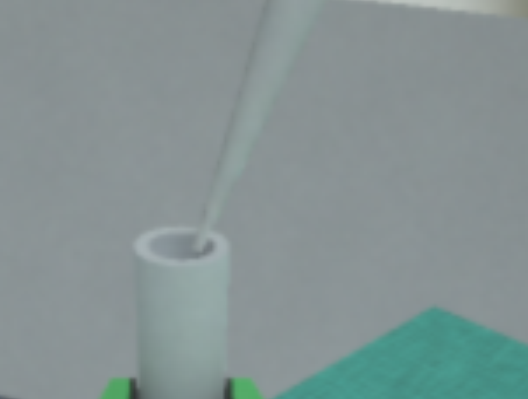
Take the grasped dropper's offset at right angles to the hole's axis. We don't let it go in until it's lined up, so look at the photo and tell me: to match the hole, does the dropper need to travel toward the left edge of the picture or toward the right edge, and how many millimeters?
Toward the left edge, 2.0 mm
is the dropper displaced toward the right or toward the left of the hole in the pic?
toward the right
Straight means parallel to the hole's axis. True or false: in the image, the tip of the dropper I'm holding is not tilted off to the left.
False
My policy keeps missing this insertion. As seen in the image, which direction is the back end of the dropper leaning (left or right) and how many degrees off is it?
Right, 19 degrees
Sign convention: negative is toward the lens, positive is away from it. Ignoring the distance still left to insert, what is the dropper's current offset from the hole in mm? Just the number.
-1.8
